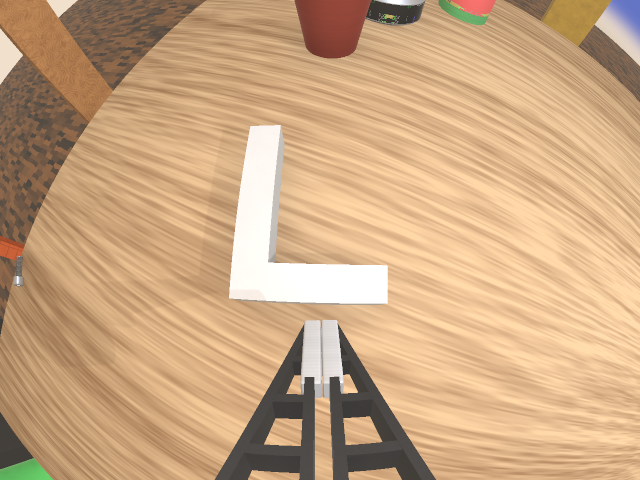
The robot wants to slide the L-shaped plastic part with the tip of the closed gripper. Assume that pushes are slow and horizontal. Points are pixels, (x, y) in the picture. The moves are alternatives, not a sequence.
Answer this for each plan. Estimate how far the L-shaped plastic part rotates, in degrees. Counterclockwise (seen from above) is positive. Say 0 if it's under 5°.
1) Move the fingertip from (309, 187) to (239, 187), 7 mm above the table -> 27
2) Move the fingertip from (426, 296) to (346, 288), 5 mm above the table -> -10
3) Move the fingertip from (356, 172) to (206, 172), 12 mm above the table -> 44
